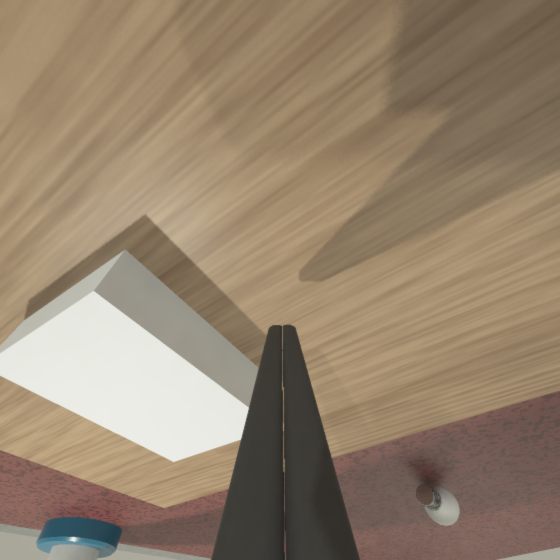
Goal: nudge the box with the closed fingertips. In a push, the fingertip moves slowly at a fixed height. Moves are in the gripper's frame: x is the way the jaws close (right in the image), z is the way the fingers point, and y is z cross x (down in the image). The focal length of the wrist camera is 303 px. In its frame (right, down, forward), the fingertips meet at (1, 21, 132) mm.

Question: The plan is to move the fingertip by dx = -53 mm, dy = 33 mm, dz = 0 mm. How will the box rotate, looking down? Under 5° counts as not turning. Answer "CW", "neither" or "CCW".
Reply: neither
